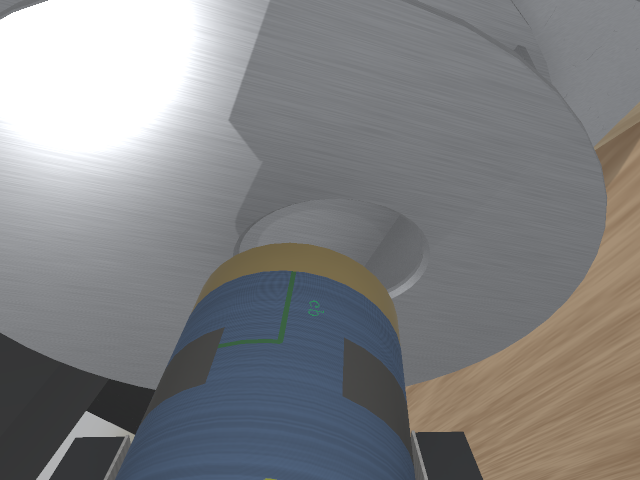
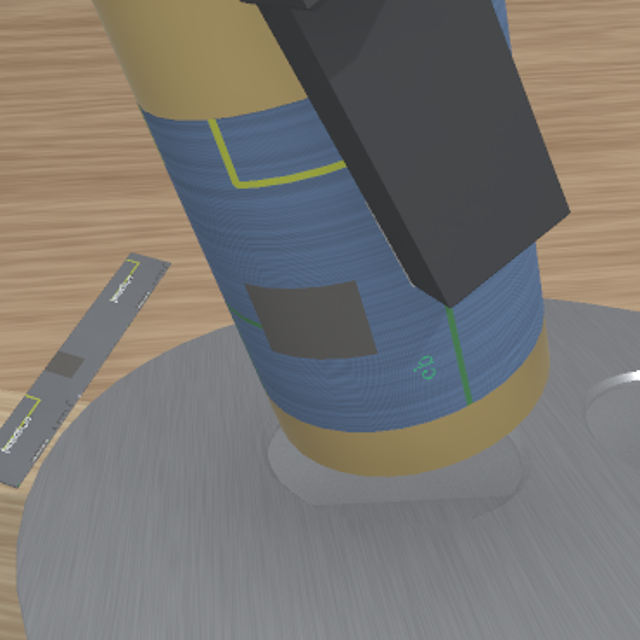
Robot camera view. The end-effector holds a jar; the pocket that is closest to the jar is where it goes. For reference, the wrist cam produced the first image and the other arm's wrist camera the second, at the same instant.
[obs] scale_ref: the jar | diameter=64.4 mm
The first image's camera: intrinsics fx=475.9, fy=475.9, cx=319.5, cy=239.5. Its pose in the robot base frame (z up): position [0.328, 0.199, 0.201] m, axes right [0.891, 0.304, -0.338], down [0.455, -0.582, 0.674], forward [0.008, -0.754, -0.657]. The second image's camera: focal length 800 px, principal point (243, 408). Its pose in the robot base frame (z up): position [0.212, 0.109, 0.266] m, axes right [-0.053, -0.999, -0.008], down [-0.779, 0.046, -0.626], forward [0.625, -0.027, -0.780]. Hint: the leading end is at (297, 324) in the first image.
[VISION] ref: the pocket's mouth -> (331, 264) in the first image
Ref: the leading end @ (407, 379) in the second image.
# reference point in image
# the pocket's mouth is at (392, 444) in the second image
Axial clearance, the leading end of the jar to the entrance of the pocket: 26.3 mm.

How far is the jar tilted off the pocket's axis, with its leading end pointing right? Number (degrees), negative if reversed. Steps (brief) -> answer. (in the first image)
Leading end at (297, 324)
30 mm back along its center line: (285, 398)
If it were straight, that would be at (295, 418)
The difference has a component of 8.9 px left
At about 3.61 px/mm, that's 8.9 / 3.61 = 2.5 mm
Its rear end leans asin(2.5 / 30) = 5° that way, so its leading end points right
Final answer: 5
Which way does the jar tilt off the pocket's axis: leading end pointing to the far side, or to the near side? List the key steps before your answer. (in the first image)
If it were straight, the jar would be seen about 63° from end-on
It's seen about 42° from end-on
Its rear end leans 63 - 42 = 21° to the near side, so its leading end points to the far side
Final answer: far side
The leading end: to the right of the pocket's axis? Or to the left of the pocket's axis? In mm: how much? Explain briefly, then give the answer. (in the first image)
Leading end at (297, 324), pocket at (331, 264)
Gap along the axis ≈ 26.3 mm
Pushed straight in, it lands at (298, 257)
Its miss has a component of 33.1 px left
Scale that way ≈ 2.77 px/mm
Offset = 33.1 / 2.77 = 11.9 mm
Final answer: left, 11.9 mm
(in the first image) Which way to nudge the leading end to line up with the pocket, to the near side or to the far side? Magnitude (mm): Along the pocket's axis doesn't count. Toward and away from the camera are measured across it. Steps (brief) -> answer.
The first image: leading end at (297, 324), pocket at (331, 264)
The second image: leading end at (407, 379), pocket at (392, 444)
Let g be the gap along the axis, d the offset away from the first image's camera, and s the offset to the right in the first image
s ≈ -11.9 mm
In the first image it looks 18.8 mm out along the axis: 0.83 g + 0.56 d + 0.02 s = 18.8
In the second image it looks 2.3 mm across the axis (right is positive): 0.85 d - 0.52 s = 2.3
Solving: g = 26.0 mm, d = -4.6 mm
Final answer: far side, 4.6 mm
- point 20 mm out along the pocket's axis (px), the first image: (333, 313)
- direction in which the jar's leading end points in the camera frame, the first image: [0.07, -0.52, 0.85]
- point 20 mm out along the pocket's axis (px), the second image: (397, 378)
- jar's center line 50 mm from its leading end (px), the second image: (355, 197)
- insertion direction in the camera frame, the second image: [0.03, 0.87, 0.49]
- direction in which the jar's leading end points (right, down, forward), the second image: [0.33, 0.70, 0.63]
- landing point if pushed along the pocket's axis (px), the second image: (399, 470)
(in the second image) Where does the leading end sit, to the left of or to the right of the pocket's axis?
right
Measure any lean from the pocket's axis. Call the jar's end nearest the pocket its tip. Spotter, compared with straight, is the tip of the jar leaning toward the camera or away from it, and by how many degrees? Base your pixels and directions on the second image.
Away from the camera, 16°
